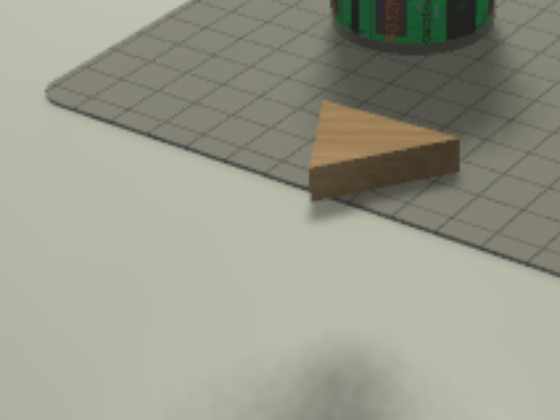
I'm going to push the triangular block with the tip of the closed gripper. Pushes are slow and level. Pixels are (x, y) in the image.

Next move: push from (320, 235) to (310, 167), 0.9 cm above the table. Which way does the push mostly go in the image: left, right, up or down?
up

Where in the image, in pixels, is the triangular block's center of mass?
(364, 151)

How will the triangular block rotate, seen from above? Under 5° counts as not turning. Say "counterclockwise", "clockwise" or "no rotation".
clockwise
